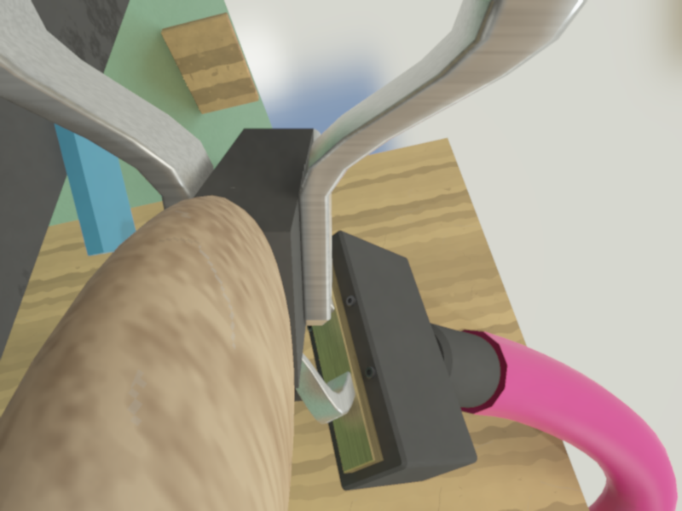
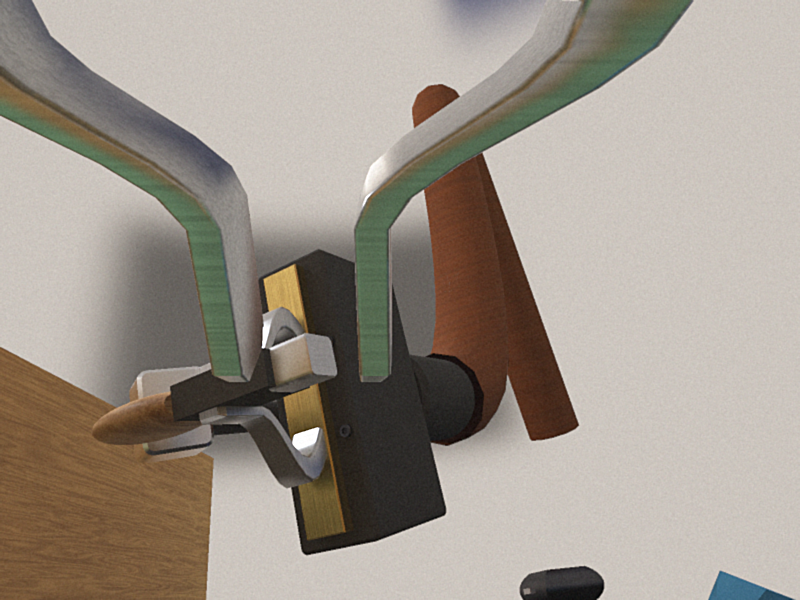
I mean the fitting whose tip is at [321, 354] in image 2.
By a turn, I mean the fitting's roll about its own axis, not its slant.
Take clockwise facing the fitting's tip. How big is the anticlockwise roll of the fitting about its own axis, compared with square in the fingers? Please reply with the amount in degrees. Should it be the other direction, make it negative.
0
